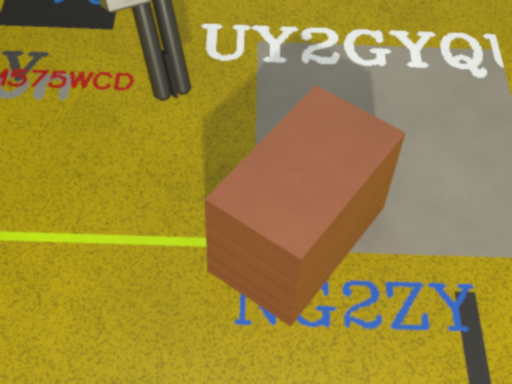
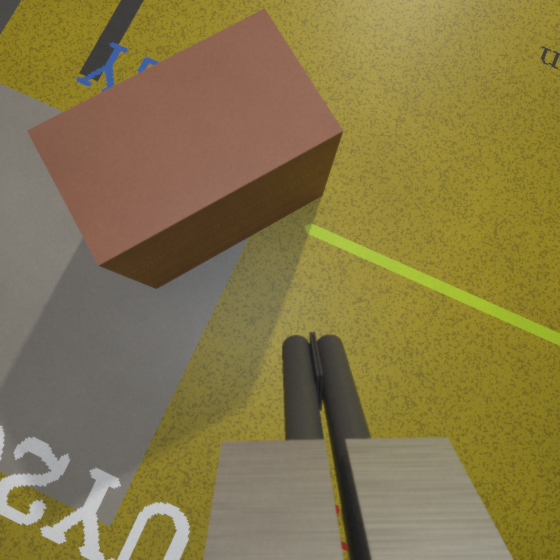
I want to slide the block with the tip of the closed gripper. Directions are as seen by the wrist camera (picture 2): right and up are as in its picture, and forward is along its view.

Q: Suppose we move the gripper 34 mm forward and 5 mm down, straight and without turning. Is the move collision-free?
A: Yes.

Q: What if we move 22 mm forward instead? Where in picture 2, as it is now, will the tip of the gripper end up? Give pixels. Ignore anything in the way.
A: (306, 336)

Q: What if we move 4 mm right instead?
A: (326, 347)
